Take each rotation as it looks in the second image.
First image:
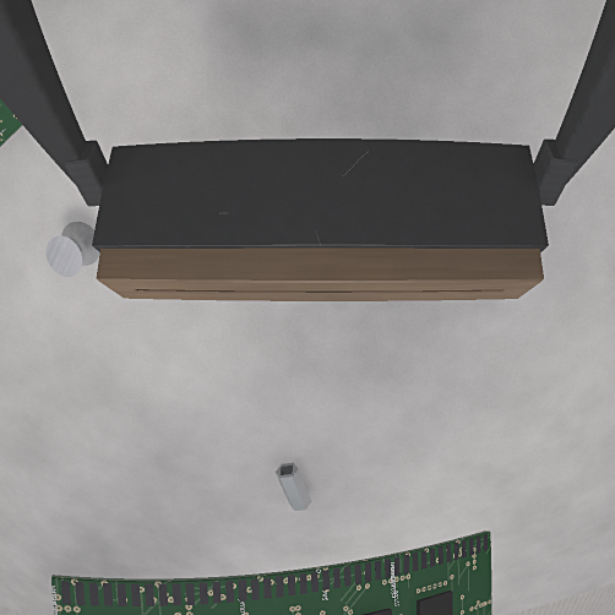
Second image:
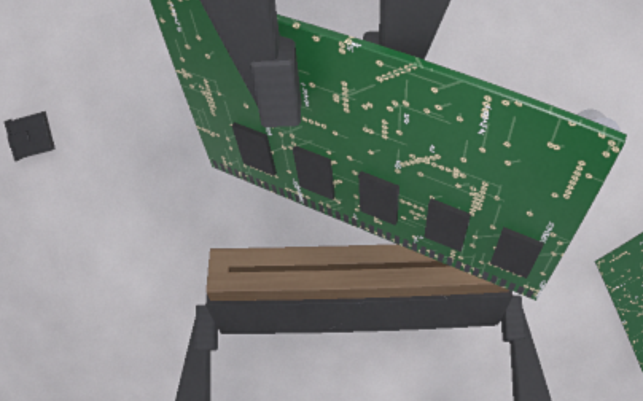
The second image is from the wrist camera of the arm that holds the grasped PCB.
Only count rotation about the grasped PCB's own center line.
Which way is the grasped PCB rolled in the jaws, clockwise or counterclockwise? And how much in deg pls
clockwise, 27.8°
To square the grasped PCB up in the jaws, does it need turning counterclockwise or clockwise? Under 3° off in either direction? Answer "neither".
counterclockwise
